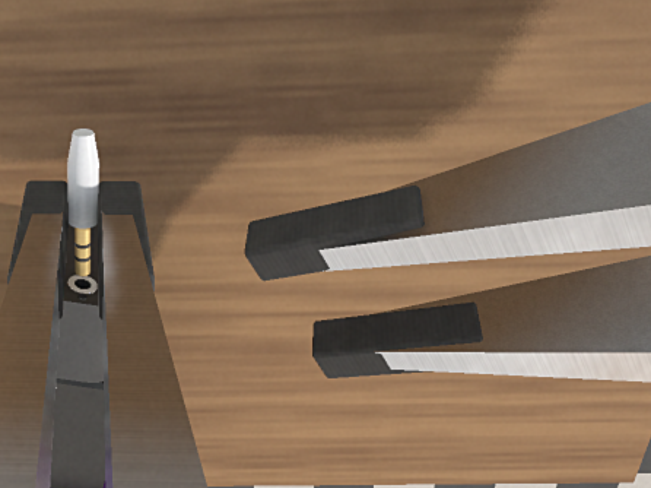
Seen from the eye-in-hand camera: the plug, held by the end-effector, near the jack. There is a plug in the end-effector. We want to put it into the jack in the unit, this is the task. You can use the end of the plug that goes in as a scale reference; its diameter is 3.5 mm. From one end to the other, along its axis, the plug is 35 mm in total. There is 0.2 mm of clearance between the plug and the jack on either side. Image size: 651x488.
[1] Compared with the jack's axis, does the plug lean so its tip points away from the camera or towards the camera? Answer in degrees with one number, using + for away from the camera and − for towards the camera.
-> 1
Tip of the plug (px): x=82, y=273
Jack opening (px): x=82, y=284
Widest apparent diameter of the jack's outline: 17 px
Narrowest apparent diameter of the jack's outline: 10 px
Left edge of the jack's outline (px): x=74, y=282
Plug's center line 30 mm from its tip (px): x=83, y=155
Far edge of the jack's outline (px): x=83, y=279
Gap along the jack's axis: 3 mm
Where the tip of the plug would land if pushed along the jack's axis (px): x=80, y=282
